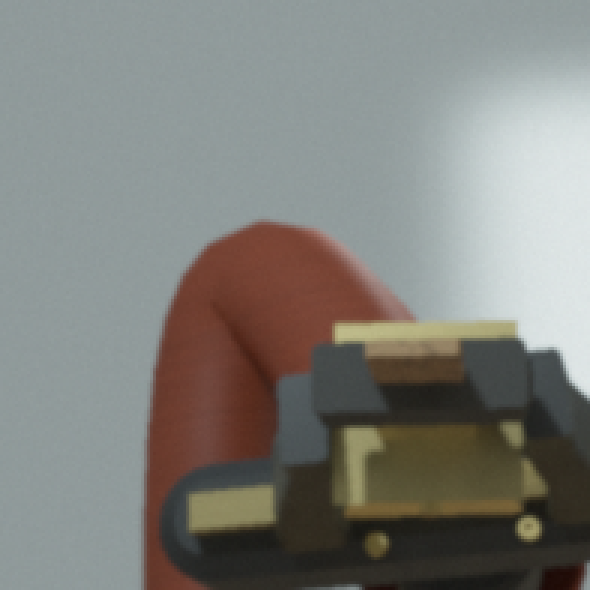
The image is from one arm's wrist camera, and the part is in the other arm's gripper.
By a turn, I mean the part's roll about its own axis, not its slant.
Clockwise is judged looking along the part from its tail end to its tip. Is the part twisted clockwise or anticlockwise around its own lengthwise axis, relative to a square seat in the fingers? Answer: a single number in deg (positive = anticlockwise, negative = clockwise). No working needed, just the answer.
4
